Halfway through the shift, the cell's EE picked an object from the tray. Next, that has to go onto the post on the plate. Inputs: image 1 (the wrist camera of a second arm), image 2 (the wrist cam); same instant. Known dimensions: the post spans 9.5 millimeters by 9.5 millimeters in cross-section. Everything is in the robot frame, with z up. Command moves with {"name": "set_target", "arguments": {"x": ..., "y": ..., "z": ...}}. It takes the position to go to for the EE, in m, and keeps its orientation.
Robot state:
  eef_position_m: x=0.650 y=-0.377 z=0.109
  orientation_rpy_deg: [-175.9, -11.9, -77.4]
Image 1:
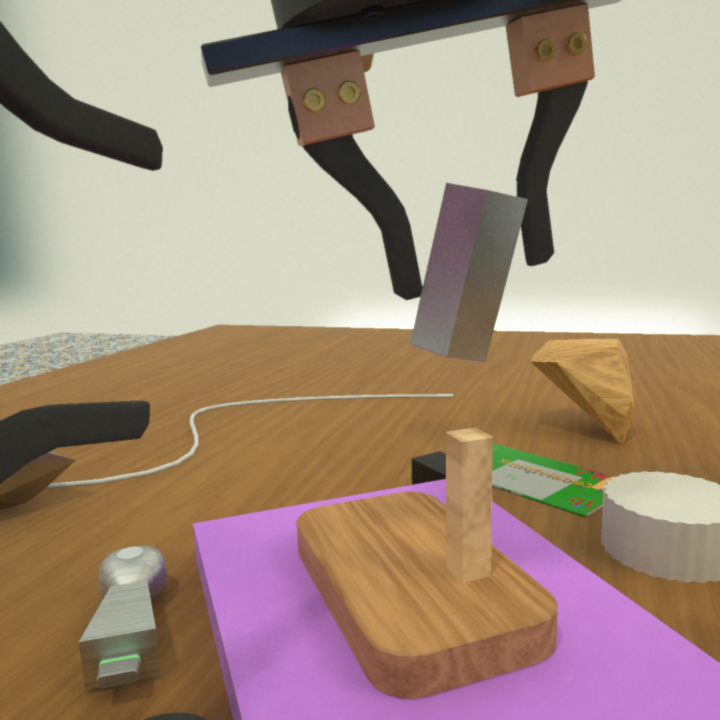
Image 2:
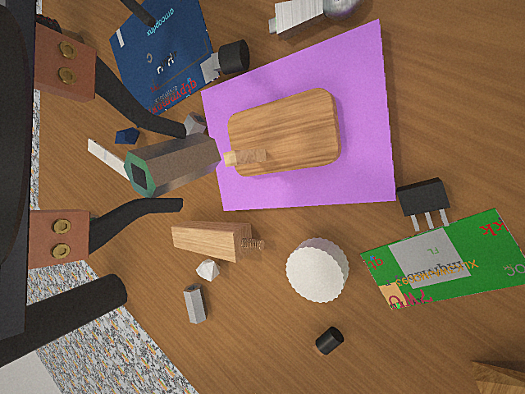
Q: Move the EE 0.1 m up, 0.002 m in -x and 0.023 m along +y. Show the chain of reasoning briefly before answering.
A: Now at x=0.650 y=-0.377 z=0.109
Move by x=-0.002 y=0.023 z=0.100
x: 0.650 - 0.002 = 0.648
y: -0.377 + 0.023 = -0.354
z: 0.109 + 0.100 = 0.209
Answer: {"name": "set_target", "arguments": {"x": 0.648, "y": -0.354, "z": 0.209}}
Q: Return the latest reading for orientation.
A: [-175.9, -11.9, -77.4]
